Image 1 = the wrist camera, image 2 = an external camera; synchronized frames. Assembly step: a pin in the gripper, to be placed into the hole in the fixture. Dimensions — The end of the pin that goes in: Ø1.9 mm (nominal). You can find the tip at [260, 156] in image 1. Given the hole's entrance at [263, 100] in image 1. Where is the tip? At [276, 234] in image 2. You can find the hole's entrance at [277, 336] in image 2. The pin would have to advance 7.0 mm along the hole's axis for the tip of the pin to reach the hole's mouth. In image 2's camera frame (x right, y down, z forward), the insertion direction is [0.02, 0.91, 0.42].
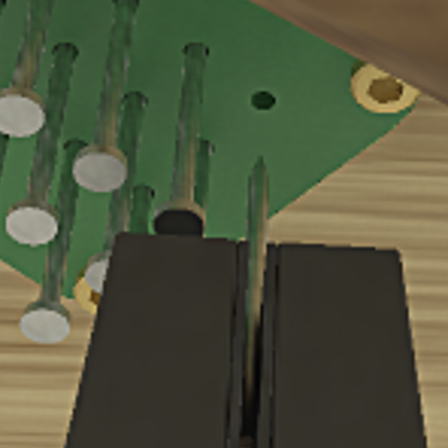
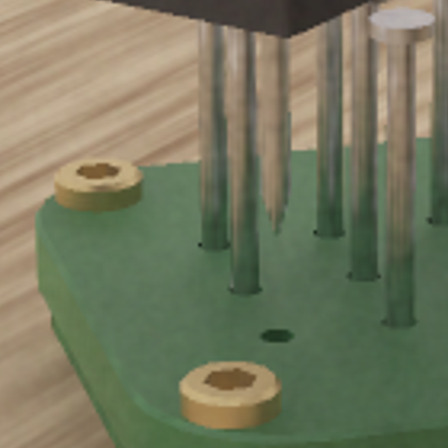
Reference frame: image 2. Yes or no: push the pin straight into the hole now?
Yes. It's lined up and straight, so slide it straight in.
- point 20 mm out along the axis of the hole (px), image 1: [254, 271]
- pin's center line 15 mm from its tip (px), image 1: [253, 291]
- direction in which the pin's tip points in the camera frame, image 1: [0.01, -0.54, 0.84]
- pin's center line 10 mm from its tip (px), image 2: [275, 86]
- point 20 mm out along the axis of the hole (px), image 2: [274, 41]
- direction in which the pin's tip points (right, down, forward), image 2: [0.01, 0.91, 0.41]
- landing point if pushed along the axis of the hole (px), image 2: [277, 336]
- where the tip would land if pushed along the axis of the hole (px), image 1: [263, 100]
